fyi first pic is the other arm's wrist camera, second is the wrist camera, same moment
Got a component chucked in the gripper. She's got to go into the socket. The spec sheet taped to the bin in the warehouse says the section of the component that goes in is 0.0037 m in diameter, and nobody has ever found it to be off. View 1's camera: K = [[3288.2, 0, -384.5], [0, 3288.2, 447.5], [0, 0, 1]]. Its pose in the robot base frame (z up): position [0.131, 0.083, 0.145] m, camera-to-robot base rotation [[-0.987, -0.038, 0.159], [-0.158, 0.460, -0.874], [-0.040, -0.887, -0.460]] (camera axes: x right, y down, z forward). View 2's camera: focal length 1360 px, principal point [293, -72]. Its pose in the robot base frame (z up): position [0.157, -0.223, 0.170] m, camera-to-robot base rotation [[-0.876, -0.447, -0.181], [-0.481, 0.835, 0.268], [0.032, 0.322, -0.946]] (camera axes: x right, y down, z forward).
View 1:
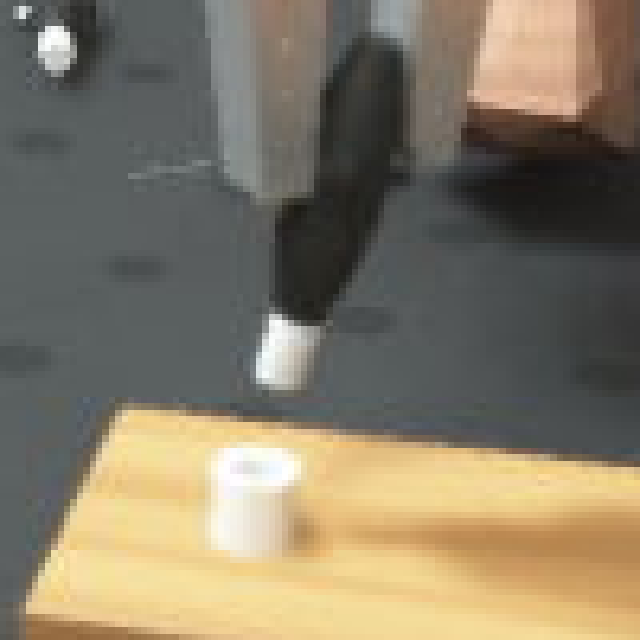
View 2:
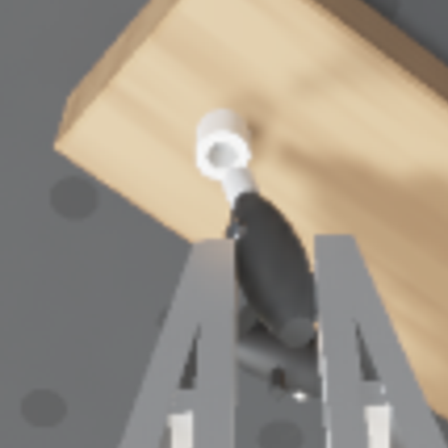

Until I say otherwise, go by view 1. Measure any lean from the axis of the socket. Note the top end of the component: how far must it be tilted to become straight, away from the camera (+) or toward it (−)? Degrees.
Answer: -4°
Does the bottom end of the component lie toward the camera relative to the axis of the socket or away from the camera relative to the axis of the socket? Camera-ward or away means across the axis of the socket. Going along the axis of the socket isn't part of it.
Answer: Away
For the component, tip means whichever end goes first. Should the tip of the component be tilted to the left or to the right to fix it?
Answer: The tip should be tilted to the right.
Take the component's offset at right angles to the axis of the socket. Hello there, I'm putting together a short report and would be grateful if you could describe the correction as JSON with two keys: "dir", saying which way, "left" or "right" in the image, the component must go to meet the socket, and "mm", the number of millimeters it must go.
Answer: {"dir": "left", "mm": 1.3}
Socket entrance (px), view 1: [256, 467]
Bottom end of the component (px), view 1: [278, 380]
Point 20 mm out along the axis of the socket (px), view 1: [269, 235]
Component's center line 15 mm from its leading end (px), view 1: [331, 205]
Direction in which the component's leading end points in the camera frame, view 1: [-0.18, 0.88, 0.43]
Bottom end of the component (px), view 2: [237, 178]
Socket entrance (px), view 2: [222, 156]
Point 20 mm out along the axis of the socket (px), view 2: [218, 245]
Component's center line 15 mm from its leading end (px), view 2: [267, 253]
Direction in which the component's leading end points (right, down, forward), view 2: [-0.24, -0.36, 0.90]
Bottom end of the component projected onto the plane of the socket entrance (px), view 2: [238, 150]
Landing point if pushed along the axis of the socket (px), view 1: [274, 459]
